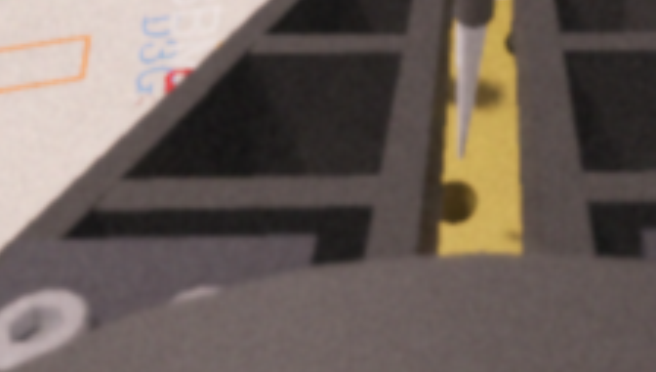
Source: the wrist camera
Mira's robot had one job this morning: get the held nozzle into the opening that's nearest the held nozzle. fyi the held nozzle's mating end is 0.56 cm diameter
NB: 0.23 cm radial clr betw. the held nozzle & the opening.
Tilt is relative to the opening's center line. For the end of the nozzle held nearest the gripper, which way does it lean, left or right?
right
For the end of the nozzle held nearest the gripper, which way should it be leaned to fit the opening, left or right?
left
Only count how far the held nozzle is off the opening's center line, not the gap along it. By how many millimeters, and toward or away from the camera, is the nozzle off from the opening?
5.0 mm toward the camera.
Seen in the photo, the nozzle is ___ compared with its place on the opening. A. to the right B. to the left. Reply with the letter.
A
